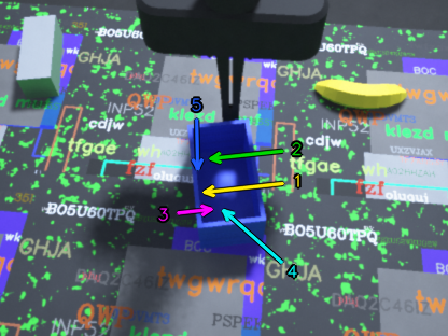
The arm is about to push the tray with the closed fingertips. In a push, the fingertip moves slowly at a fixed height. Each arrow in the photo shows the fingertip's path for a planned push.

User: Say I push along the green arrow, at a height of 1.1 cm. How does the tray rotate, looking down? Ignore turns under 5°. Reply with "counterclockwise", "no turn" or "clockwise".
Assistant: counterclockwise

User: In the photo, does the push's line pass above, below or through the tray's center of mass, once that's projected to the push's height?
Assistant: Above it

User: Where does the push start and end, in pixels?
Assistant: From [282, 151] to [211, 158]
